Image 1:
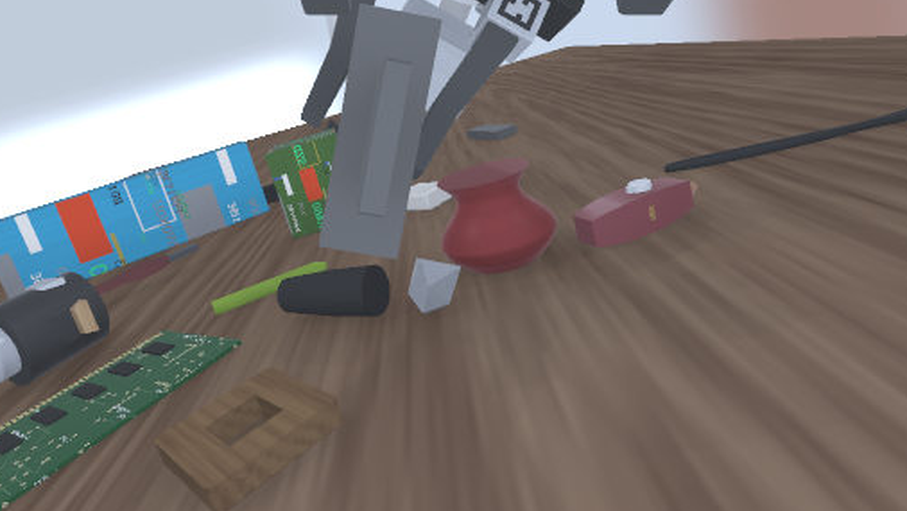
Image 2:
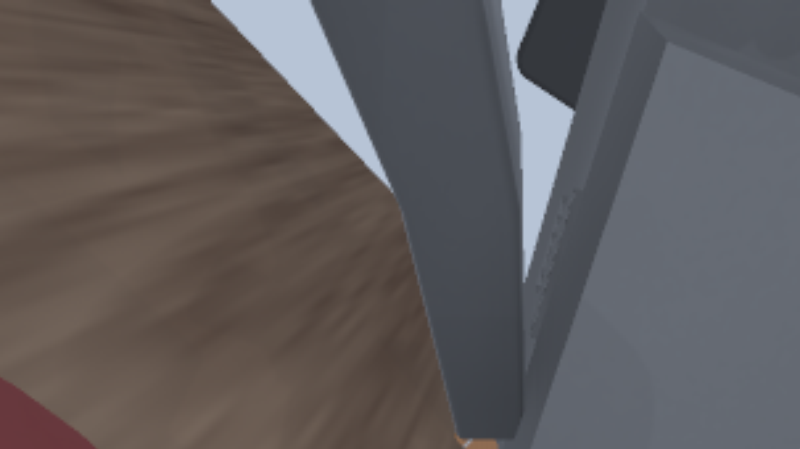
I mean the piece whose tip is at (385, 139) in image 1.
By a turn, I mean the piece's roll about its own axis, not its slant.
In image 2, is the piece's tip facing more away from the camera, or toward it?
away

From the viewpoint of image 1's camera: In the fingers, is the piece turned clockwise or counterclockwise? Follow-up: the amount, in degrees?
18 degrees counterclockwise

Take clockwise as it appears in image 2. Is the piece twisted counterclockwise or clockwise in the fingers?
clockwise

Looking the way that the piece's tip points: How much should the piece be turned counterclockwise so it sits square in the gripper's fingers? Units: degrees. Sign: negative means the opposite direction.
18

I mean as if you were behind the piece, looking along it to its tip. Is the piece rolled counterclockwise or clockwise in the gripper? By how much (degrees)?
18 degrees clockwise
